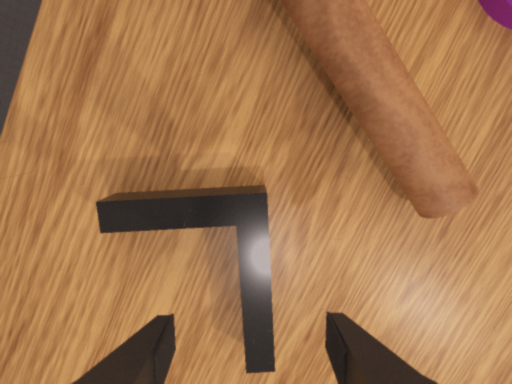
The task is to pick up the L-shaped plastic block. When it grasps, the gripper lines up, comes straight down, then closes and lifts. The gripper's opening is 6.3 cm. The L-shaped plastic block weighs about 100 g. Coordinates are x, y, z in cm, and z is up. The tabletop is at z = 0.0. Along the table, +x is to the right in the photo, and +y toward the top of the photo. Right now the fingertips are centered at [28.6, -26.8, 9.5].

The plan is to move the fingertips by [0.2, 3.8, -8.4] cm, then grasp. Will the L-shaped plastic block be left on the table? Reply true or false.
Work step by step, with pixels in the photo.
Open fingertips: [204, 201] and [300, 200]
Their height above the table: 1.1 cm
Way in: a finger hits the L-shaped plastic block at [200, 220].
Answer: true
